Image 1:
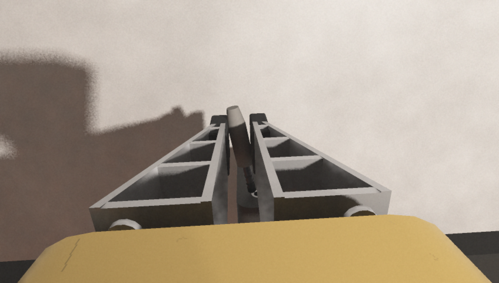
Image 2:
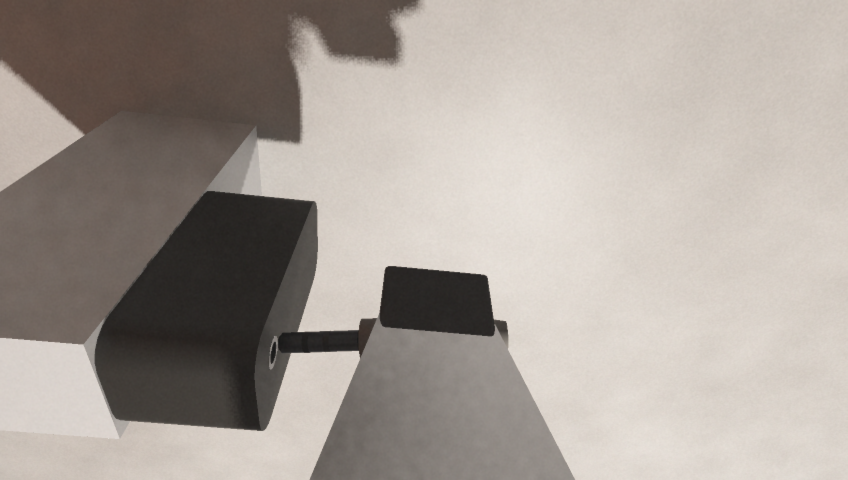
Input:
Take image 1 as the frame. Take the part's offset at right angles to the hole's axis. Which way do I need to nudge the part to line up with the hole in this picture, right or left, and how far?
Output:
Right, 3 mm
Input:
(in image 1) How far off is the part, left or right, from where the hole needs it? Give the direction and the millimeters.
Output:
3 mm left
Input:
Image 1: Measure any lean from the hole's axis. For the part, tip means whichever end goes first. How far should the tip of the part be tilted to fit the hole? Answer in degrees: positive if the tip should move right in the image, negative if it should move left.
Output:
-9.7°
